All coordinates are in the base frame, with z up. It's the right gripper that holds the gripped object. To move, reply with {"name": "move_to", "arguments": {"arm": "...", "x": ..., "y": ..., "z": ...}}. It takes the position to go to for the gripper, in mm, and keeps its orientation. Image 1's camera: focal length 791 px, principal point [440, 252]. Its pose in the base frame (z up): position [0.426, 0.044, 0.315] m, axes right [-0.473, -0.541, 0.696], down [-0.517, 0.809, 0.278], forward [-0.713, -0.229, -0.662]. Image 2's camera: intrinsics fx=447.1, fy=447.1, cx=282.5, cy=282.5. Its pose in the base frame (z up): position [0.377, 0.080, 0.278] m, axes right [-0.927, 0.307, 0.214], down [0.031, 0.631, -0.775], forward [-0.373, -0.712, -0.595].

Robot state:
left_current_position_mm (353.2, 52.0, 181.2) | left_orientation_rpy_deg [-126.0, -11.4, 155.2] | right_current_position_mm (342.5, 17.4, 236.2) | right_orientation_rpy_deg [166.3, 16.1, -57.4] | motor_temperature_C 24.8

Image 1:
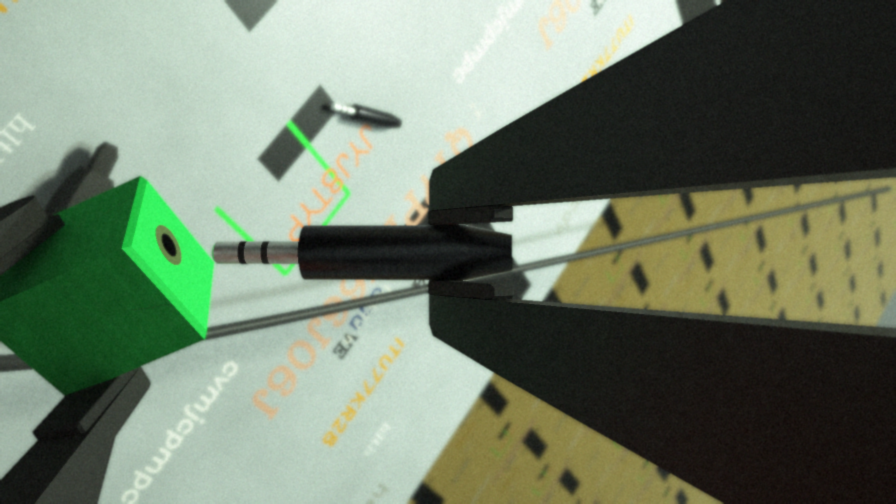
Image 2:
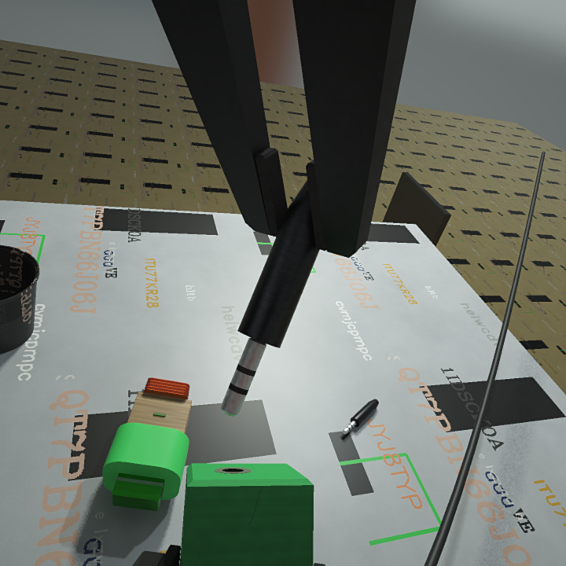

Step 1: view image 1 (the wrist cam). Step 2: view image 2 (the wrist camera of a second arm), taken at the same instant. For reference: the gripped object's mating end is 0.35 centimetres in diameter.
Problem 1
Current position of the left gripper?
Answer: (353.2, 52.0, 181.2)
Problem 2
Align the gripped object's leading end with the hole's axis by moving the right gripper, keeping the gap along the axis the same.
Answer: {"name": "move_to", "arguments": {"arm": "right", "x": 338.1, "y": 10.9, "z": 227.0}}
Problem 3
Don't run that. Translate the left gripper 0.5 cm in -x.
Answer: {"name": "move_to", "arguments": {"arm": "left", "x": 348.2, "y": 52.0, "z": 181.2}}
